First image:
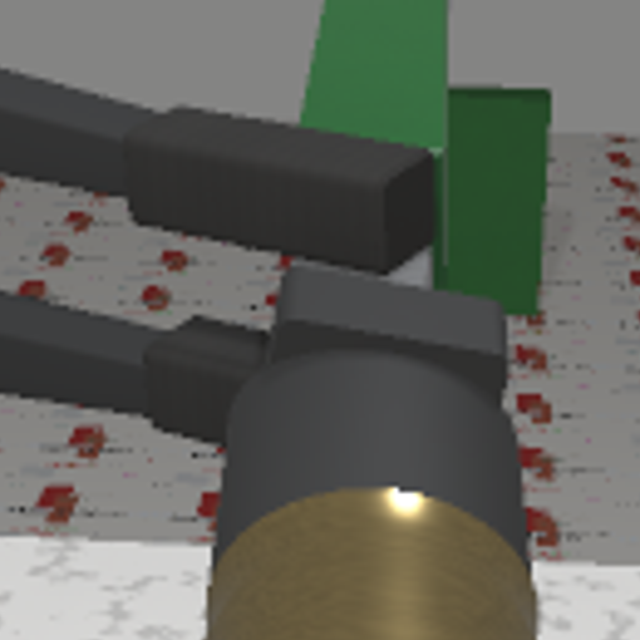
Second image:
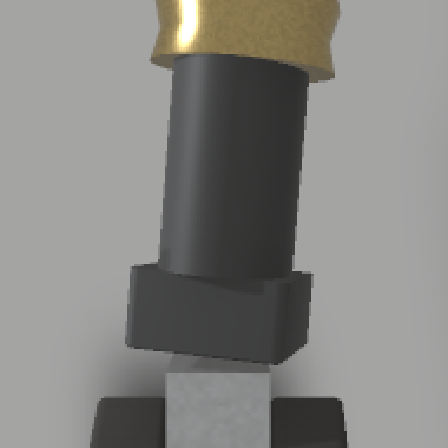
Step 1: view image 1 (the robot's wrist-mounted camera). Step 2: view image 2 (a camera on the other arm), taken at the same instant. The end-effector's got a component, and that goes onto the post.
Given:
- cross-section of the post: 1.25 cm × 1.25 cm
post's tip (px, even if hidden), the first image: (357, 368)
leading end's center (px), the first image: (375, 377)
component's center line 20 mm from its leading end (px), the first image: (374, 504)
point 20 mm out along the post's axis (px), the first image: (347, 475)
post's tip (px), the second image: (219, 361)
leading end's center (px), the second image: (220, 345)
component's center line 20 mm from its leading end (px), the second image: (233, 190)
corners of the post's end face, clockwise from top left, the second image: (173, 352), (267, 352), (269, 372), (165, 372)
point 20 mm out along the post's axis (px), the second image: (218, 204)
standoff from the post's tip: 1.8 mm
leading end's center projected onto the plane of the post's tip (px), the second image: (220, 359)
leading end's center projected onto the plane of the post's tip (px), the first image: (375, 369)
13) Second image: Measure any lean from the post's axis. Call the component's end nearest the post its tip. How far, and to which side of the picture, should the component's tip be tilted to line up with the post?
5° to the right
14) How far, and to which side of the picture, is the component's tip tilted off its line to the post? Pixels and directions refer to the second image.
5° to the left
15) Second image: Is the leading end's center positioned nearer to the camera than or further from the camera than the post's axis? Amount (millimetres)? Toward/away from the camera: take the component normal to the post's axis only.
1.6 mm further
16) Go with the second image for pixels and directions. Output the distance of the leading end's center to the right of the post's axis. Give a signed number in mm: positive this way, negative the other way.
0.2
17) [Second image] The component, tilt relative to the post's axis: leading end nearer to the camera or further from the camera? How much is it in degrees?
1° nearer
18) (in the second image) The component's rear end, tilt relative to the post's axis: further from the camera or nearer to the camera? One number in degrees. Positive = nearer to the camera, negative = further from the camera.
-1
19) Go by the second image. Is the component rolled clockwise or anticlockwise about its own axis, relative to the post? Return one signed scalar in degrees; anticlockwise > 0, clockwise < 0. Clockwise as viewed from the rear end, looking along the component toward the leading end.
-13
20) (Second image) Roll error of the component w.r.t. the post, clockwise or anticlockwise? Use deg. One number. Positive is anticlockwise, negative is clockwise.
-13
